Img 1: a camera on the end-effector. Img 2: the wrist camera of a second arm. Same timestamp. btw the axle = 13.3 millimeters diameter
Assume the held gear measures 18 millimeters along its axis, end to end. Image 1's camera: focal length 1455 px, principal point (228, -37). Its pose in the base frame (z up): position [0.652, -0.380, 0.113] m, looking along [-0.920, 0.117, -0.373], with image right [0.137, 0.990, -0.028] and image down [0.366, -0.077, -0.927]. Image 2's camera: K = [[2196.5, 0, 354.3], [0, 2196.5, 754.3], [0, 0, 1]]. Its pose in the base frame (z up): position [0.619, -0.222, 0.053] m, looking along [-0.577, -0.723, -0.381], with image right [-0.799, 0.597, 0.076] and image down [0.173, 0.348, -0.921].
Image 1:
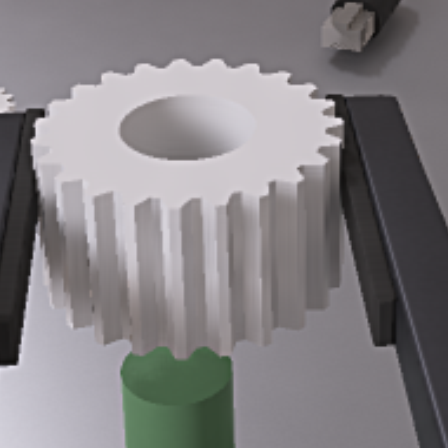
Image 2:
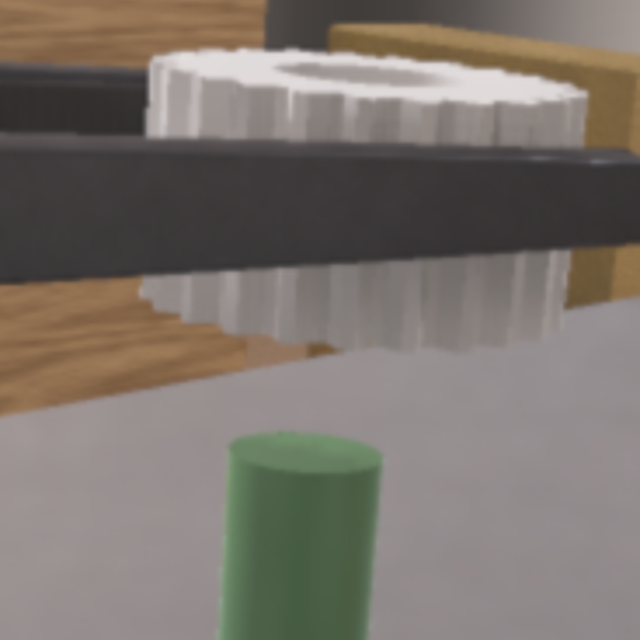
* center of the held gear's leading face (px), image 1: (193, 266)
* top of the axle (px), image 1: (176, 368)
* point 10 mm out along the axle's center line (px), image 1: (173, 298)
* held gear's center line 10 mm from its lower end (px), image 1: (190, 191)
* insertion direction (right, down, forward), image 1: [0.03, 0.93, 0.37]
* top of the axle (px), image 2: (306, 452)
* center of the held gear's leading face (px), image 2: (352, 306)
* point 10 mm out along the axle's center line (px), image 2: (314, 335)
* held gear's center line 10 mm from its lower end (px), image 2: (361, 183)
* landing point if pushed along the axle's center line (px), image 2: (340, 458)
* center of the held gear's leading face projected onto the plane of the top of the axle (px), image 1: (197, 357)

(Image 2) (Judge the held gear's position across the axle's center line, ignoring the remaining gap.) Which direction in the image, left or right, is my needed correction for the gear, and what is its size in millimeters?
Left, 3.0 mm

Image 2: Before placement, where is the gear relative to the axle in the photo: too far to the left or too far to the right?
It's too far to the right.

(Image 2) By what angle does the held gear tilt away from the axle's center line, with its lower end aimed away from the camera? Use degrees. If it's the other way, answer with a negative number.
0

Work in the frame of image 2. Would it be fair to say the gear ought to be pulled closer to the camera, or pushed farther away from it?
pushed

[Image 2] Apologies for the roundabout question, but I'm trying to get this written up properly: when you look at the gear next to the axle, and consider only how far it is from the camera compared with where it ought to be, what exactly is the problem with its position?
It's too close to the camera

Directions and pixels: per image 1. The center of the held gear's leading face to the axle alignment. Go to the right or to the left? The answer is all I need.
left

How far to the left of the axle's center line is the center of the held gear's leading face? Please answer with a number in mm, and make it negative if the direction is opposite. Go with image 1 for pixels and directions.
-2.6
